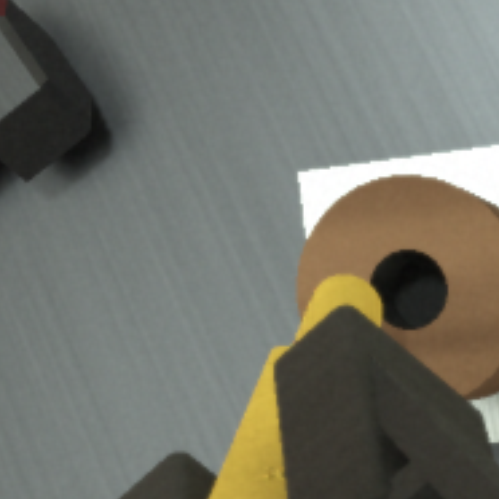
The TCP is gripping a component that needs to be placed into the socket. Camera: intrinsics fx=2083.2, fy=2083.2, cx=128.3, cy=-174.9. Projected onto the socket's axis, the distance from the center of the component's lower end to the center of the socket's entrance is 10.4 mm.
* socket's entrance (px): [408, 289]
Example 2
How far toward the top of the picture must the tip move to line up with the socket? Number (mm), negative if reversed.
2
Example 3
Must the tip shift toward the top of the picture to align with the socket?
yes
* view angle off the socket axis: 10°
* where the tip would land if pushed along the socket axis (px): [371, 310]
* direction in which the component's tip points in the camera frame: [0.22, -0.13, 0.97]
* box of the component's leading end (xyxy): [310, 273, 383, 343]
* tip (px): [346, 308]
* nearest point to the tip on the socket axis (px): [385, 285]
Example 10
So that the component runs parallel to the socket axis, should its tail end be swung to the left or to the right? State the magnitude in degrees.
Can't tell exactly from this view: somewhere between 21° left and 31° right. I'd look again from closer, or from another side.
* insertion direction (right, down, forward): [0.30, 0.23, 0.93]
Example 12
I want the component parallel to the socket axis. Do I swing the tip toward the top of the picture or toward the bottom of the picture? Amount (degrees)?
Hard to tell from this view: probably between 16° down and 68° down. A closer look or another angle would help.
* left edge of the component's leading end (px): [310, 309]
